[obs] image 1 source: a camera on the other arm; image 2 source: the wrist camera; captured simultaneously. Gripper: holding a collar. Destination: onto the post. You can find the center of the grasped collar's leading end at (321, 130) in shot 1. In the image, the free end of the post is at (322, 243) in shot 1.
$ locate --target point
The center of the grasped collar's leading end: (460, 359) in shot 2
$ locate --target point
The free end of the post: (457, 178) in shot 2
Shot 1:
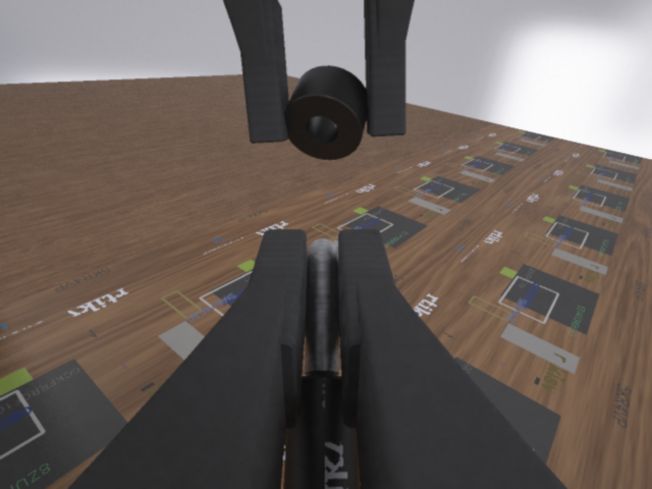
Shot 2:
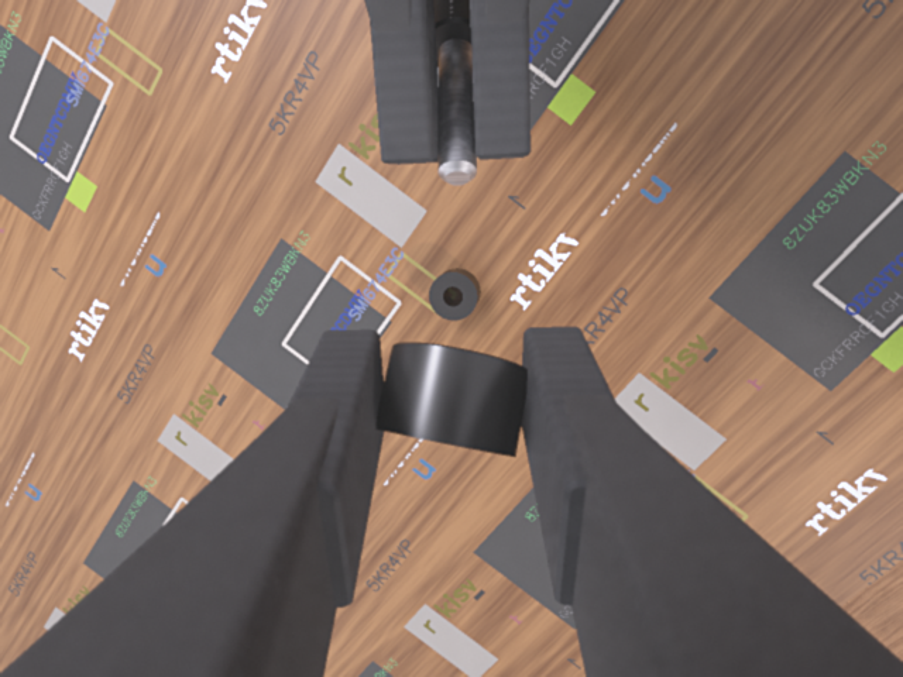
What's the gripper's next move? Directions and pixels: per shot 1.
Swing the collar's tail end 12° to the left and 7° nearer to the camera, pivoting on its leading end. Shift the collar 0.9 mm further from the camera. Then slide it straight on.
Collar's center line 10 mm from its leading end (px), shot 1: (329, 107)
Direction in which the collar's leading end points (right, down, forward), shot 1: [-0.21, 0.80, -0.57]
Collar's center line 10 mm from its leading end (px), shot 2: (448, 423)
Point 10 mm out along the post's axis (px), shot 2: (458, 228)
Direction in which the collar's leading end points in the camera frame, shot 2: [0.19, -0.96, 0.19]
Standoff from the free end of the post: 33.4 mm
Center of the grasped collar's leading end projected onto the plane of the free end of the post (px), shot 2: (459, 175)
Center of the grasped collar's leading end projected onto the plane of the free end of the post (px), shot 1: (321, 241)
